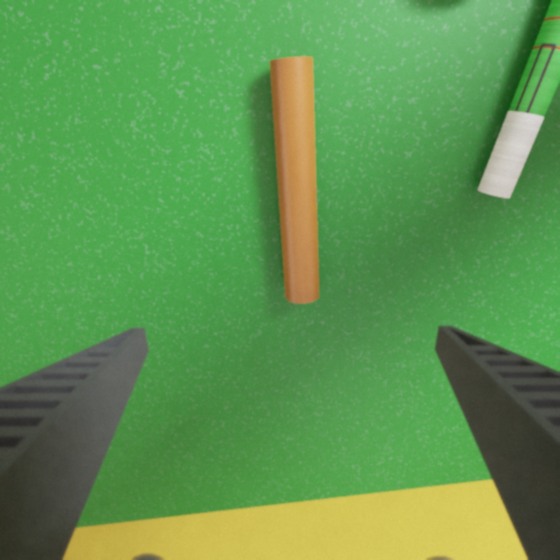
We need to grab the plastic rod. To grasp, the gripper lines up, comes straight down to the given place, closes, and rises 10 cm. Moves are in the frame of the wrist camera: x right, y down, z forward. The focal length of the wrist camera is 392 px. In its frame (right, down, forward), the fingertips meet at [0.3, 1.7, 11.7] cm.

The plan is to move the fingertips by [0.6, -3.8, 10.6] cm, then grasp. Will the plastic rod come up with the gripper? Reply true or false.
true

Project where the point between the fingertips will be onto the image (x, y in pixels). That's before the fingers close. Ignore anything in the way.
[296, 243]
